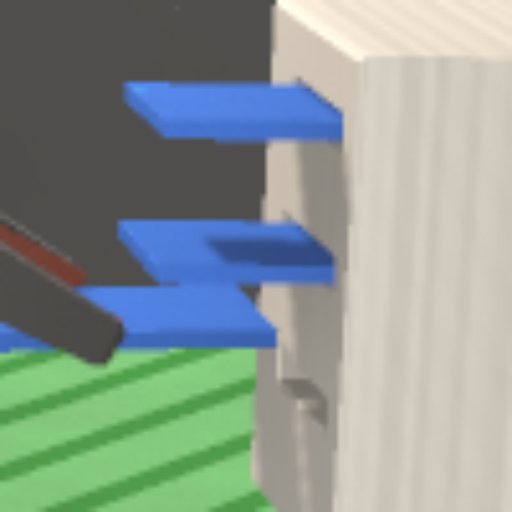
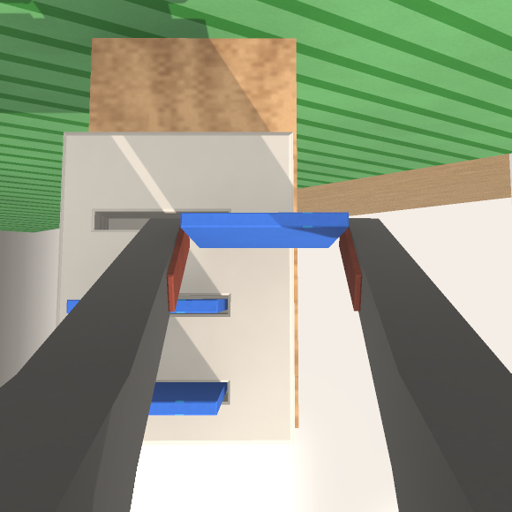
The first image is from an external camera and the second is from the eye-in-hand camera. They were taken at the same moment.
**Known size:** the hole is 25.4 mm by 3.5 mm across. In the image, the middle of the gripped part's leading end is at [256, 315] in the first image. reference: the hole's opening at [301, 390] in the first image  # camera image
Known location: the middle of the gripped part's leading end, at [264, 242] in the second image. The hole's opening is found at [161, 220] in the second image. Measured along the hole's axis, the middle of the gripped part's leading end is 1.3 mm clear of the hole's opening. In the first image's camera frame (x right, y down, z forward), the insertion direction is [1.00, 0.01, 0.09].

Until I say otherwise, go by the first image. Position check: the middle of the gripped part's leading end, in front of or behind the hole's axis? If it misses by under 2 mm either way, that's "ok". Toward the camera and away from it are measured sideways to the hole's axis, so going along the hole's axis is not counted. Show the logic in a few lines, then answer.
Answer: Leading end at [256, 315], hole at [301, 390]
Gap along the axis ≈ 1.3 mm
Pushed straight in, it lands at [267, 315]
Its miss has a component of 34.0 px away from the viewer
Scale that way ≈ 1.9 px/mm
Offset = 34.0 / 1.9 = 17.9 mm
So: behind
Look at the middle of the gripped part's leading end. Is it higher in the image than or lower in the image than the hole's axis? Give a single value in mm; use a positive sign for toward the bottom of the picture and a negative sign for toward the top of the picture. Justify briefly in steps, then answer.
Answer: Leading end at [256, 315], hole at [301, 390]
Gap along the axis ≈ 1.3 mm
Pushed straight in, it lands at [267, 315]
Its miss has a component of 75.2 px toward the top of the picture
Scale that way ≈ 8.8 px/mm
Offset = 75.2 / 8.8 = 8.5 mm
So: -8.5
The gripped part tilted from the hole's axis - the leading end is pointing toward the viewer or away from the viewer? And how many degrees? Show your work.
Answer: If it were straight, the gripped part would be seen about 78° from end-on
It's seen about 79° from end-on
Its tail end leans 79 - 78 = 1° away from the viewer, so its leading end points toward the viewer
So: 1° toward
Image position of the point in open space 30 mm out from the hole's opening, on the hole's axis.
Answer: [34, 388]
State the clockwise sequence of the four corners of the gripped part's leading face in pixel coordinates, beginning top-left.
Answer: [236, 284], [278, 329], [277, 347], [236, 301]
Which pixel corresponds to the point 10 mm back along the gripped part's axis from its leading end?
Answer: [171, 316]
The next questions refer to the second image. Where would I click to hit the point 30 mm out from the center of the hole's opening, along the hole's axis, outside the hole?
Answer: [132, 198]
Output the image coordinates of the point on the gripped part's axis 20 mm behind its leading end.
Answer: [264, 229]
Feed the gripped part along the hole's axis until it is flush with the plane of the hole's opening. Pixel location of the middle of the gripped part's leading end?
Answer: [264, 242]
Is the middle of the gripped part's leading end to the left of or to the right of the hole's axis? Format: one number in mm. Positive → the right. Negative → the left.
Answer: +19.4
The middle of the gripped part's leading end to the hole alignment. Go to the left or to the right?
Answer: left
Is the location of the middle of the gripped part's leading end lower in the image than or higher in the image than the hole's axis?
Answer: lower
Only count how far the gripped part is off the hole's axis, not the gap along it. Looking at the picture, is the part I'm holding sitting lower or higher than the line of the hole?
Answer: lower
